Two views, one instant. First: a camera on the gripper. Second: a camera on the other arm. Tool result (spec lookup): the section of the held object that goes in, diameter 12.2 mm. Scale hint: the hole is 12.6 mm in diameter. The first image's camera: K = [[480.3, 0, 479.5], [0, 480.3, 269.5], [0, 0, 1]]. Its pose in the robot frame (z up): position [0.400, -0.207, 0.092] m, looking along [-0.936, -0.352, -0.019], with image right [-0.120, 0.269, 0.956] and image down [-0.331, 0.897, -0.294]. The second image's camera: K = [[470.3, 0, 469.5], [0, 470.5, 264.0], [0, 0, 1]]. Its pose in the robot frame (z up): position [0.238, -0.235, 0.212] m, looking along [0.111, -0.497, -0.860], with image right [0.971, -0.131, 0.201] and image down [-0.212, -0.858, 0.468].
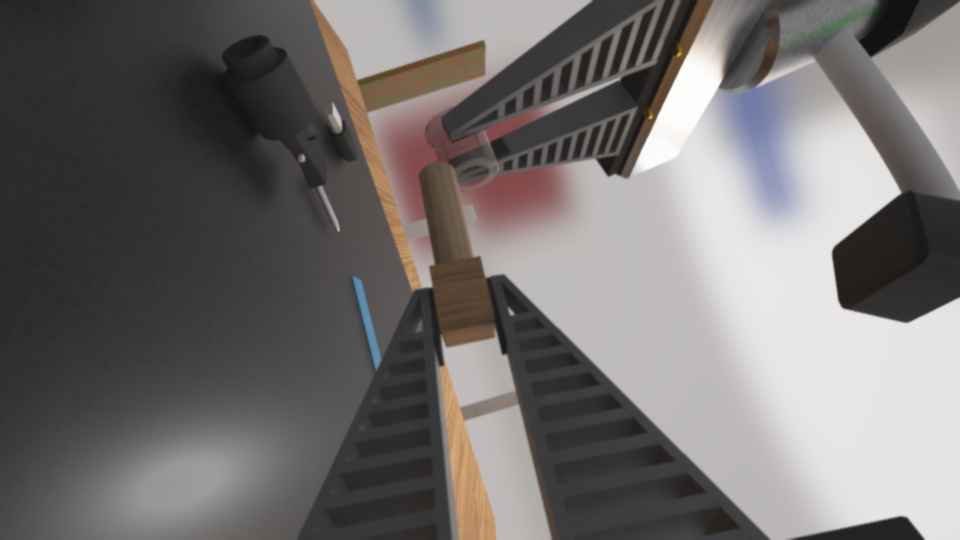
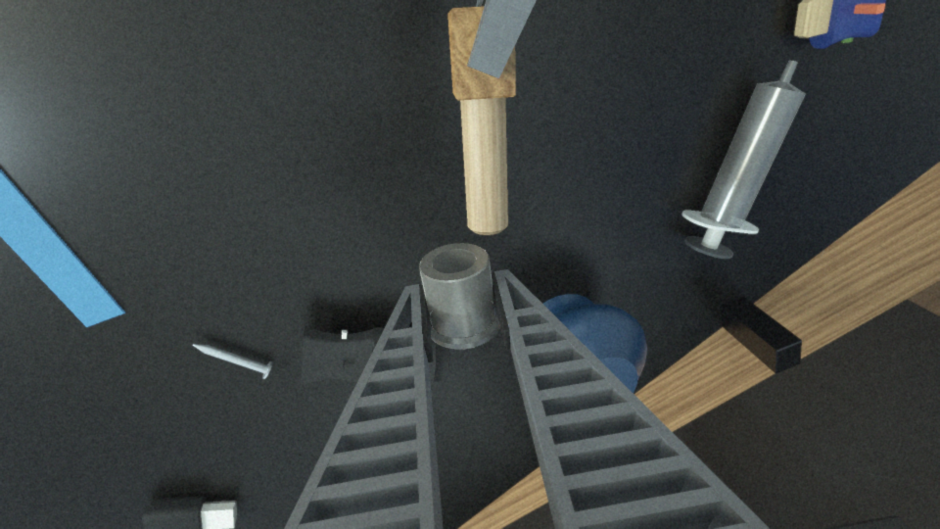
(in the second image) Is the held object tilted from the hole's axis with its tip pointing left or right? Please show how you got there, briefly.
Tip at (488, 229)
50 mm back along its center line: (480, 48)
If it were straight, that would be at (467, 52)
The difference has a component of 14.9 px right
At about 3.96 px/mm, that's 14.9 / 3.96 = 3.8 mm
Its tail end leans asin(3.8 / 50) = 4° that way, so its tip points left
Answer: left

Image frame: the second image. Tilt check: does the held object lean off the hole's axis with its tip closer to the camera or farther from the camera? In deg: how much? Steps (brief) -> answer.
If it were straight, the held object would be seen about 61° from end-on
It's seen about 68° from end-on
Its tail end leans 68 - 61 = 7° farther from the camera, so its tip points closer to the camera
Answer: 7° closer

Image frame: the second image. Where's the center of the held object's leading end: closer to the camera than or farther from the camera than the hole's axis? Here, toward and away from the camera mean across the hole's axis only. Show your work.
The second image: tip at (488, 229), hole at (453, 260)
The first image: tip at (436, 171), hole at (473, 176)
Let g be the gap along the axis, d the offset away from the second image's camera, and s the offset to the right in the second image
s ≈ 11.1 mm
In the second image it looks 7.8 mm out along the axis: 0.85 g + 0.53 d - 0.03 s = 7.8
In the first image it looks -11.0 mm across the axis (right is positive): -0.98 d + 0.2 s = -11.0
Solving: g = 1.2 mm, d = 13.5 mm
Answer: farther
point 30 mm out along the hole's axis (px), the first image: (500, 247)
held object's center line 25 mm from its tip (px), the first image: (448, 233)
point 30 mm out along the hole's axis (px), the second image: (437, 158)
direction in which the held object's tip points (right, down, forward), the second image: [0.05, 0.90, 0.43]
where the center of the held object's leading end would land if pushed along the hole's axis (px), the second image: (488, 232)
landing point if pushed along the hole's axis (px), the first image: (435, 168)
